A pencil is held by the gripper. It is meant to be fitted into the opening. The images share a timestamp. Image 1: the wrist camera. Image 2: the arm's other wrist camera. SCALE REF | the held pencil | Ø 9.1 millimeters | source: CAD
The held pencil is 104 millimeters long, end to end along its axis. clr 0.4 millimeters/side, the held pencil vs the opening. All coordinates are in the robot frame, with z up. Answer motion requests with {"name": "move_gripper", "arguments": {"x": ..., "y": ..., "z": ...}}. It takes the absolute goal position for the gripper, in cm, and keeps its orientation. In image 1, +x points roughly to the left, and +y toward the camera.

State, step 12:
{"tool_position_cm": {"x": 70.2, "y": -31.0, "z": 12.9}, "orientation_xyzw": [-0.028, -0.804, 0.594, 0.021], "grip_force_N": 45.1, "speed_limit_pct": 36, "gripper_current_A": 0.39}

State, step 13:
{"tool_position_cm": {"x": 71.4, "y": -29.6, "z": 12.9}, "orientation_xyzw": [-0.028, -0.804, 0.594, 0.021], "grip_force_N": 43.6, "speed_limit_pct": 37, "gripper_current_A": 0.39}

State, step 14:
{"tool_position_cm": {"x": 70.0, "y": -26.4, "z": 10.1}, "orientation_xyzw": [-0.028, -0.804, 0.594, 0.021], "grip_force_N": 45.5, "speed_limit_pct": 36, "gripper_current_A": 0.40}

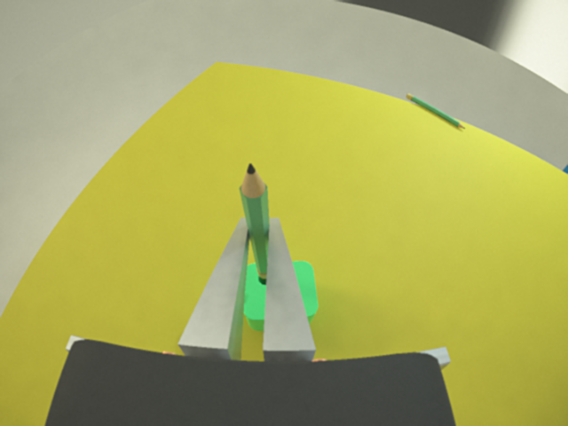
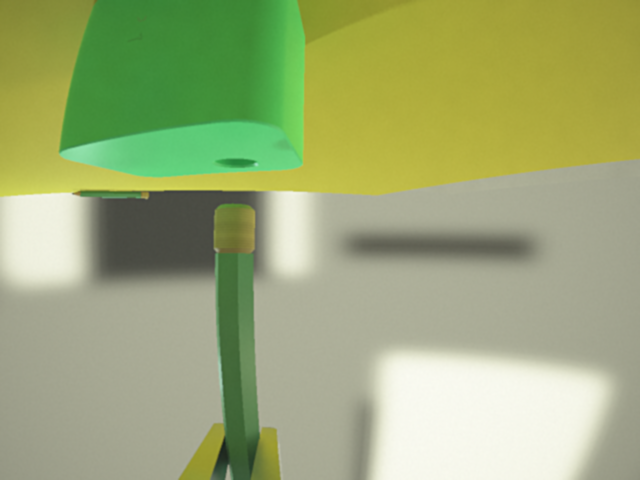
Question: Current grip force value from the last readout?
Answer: 45.5 N

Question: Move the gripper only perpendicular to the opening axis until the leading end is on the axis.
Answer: {"name": "move_gripper", "arguments": {"x": 70.0, "y": -26.4, "z": 10.1}}

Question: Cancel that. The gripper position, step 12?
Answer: {"x": 70.2, "y": -31.0, "z": 12.9}
